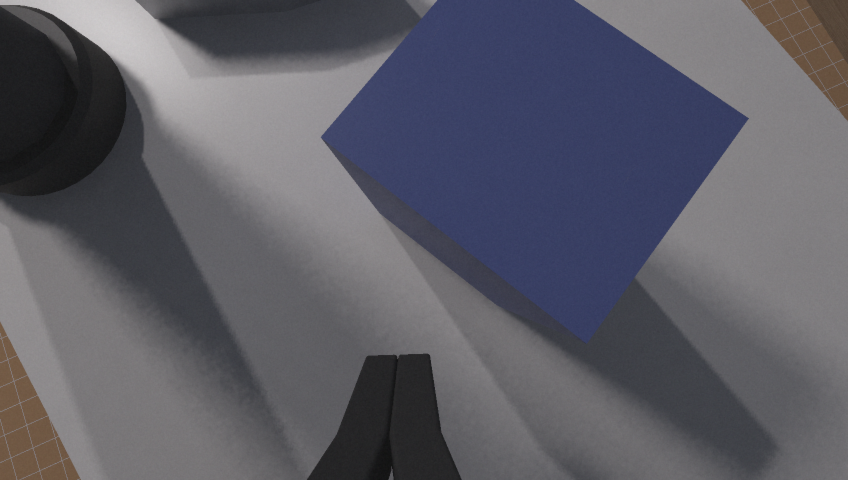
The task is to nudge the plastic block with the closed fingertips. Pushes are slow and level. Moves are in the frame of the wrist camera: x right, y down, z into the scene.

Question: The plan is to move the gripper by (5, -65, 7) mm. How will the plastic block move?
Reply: It slides, and turns clockwise by about 30° (seen from above).

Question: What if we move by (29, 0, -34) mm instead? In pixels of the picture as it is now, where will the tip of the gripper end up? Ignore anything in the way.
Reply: (530, 441)

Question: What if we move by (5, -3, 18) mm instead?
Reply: (415, 342)

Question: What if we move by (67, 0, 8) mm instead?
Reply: (603, 361)
